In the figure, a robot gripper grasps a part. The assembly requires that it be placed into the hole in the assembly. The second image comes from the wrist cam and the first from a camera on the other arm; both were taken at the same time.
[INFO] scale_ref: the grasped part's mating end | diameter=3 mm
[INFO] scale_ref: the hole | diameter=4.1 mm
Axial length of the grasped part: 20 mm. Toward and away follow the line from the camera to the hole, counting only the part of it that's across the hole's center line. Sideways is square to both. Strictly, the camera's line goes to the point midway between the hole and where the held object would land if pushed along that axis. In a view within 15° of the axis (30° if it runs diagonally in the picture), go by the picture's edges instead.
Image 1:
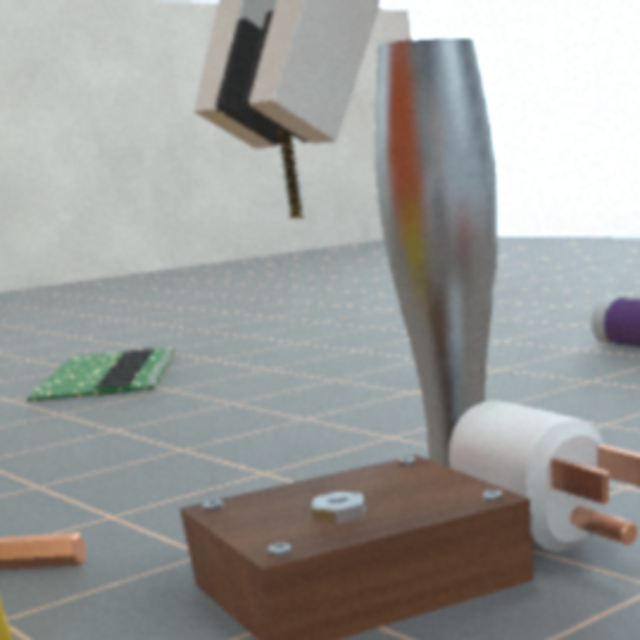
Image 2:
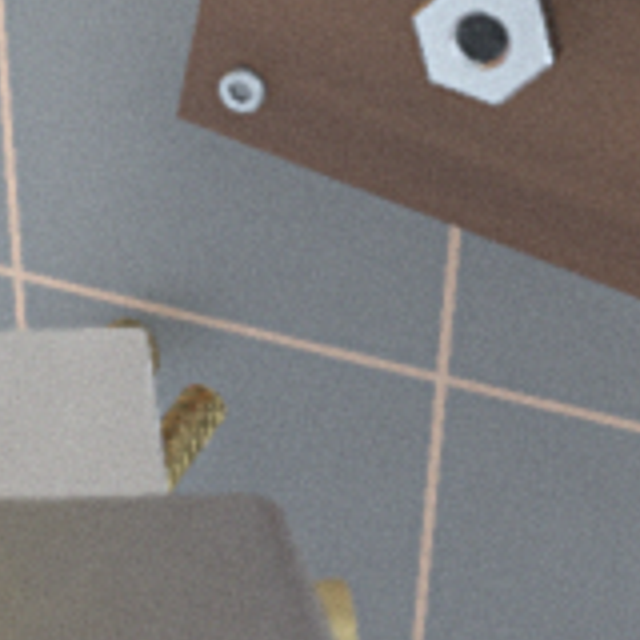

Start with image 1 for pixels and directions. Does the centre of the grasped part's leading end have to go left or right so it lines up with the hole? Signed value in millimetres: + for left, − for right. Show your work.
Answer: Tip at (297, 218), hole at (337, 499)
Gap along the axis ≈ 50.2 mm
Pushed straight in, it lands at (336, 500)
Its miss has a component of 1.3 px left
Scale that way ≈ 5.11 px/mm
Offset = 1.3 / 5.11 = 0.3 mm
=> -0.3
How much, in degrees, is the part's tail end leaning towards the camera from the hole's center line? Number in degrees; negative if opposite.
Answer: 0
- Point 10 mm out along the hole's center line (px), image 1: (330, 449)
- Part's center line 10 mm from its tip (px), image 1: (287, 153)
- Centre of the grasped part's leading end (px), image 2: (204, 404)
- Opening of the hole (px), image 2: (479, 41)
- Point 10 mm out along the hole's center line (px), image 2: (436, 99)
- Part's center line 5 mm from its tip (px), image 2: (167, 453)
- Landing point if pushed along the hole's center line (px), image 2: (475, 40)
